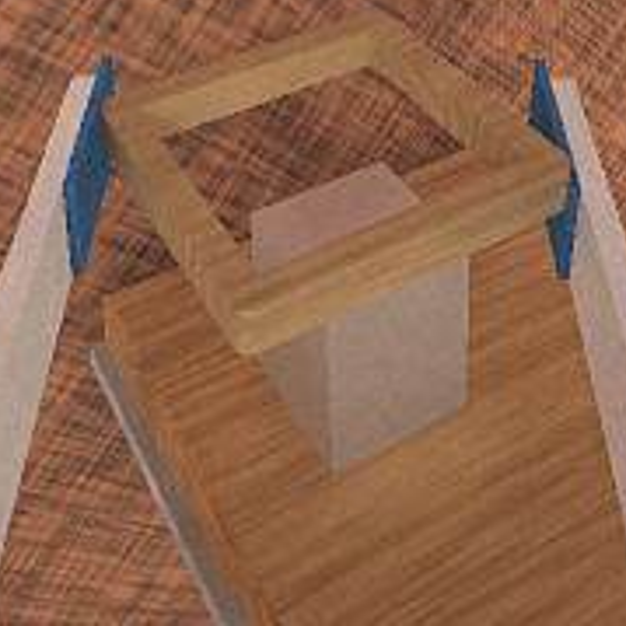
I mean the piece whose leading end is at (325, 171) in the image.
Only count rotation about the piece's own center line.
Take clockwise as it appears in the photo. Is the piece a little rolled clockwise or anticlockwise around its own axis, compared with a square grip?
Anticlockwise
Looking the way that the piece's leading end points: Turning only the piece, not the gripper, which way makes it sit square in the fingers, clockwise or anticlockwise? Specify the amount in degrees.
30° clockwise
